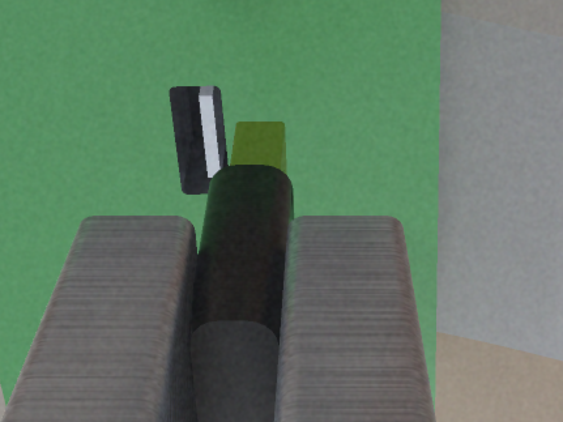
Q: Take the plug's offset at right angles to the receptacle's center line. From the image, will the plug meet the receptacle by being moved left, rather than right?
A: Yes
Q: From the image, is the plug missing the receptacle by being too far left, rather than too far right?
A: No
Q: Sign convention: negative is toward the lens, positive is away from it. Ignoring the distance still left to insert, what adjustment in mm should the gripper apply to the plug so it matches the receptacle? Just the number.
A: 4.3
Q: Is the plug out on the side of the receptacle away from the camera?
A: No
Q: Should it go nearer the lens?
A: No
